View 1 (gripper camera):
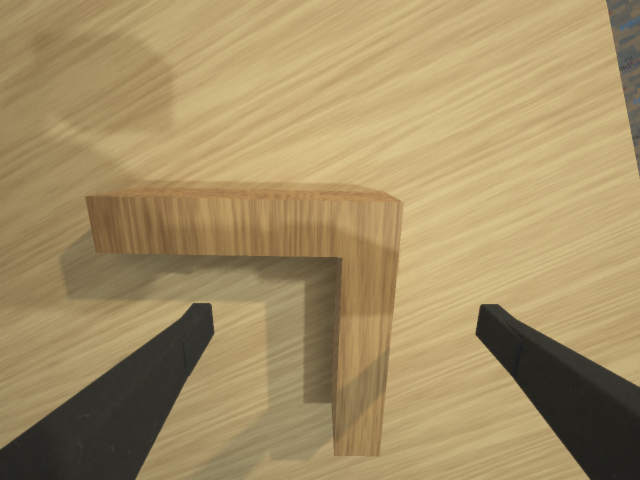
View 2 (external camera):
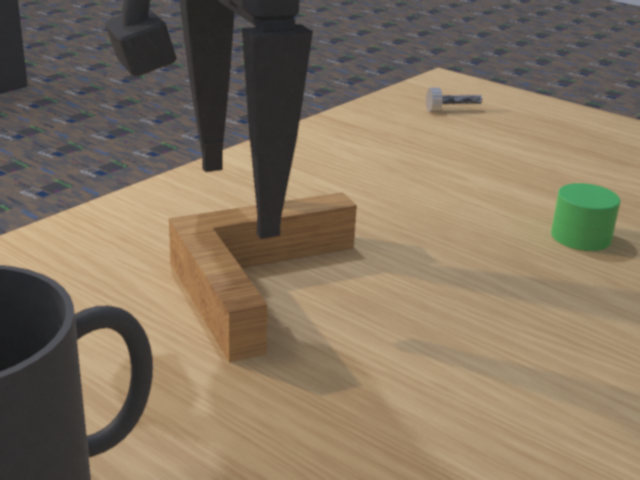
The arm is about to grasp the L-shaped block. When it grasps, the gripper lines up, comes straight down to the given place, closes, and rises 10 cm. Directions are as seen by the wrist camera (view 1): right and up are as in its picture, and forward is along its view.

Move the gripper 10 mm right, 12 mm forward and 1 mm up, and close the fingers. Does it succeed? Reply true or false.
false

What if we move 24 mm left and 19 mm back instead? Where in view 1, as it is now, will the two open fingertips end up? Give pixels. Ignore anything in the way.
(108, 335) and (428, 336)

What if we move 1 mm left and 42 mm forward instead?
(240, 296) and (430, 297)
